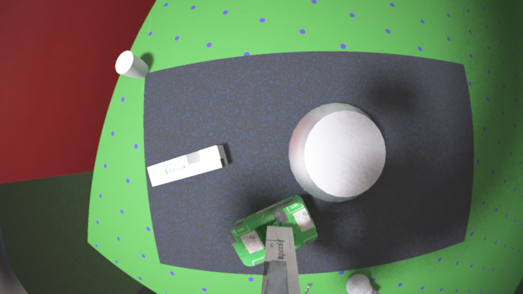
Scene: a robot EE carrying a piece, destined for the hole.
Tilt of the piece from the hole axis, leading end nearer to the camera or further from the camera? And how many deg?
Nearer, 6°
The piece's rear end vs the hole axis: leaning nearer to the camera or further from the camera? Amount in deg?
Further, 6°
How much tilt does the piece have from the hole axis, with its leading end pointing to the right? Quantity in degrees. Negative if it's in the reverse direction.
-3
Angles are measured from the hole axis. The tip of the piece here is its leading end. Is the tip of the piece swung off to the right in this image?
No.
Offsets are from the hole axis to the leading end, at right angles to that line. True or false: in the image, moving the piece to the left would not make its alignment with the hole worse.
True
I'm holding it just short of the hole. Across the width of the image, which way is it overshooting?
To the right.
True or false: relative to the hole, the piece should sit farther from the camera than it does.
True
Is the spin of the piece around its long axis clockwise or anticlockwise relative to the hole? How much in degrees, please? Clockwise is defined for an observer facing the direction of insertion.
Clockwise, 32°
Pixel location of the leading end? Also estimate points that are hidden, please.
(278, 236)
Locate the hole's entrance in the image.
(271, 234)
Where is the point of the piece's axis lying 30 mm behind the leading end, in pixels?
(278, 256)
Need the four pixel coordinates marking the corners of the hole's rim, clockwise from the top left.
(254, 229), (277, 219), (288, 240), (265, 249)
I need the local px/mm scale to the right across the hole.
1.1
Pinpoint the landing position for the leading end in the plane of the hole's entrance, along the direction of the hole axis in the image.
(278, 233)
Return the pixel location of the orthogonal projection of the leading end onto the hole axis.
(270, 238)
